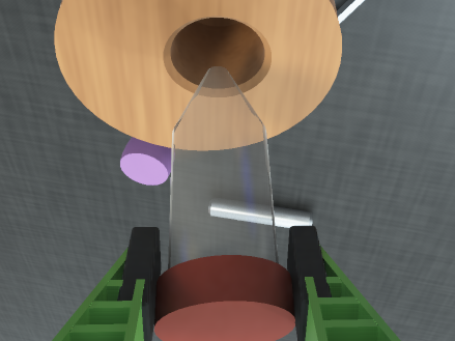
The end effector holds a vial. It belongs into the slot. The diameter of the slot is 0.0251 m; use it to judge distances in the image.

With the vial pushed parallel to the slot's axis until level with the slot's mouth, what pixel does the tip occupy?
(217, 65)
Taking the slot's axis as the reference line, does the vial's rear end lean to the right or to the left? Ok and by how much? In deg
2° right
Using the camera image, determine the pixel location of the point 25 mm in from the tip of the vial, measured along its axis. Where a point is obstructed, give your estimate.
(220, 151)
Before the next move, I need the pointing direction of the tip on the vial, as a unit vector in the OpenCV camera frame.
[-0.07, -0.78, 0.63]
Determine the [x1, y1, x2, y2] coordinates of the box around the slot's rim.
[170, 21, 265, 92]
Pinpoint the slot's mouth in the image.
(217, 59)
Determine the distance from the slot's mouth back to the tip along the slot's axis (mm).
3.0
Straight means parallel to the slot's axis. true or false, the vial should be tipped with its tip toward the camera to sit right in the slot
false
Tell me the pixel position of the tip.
(217, 73)
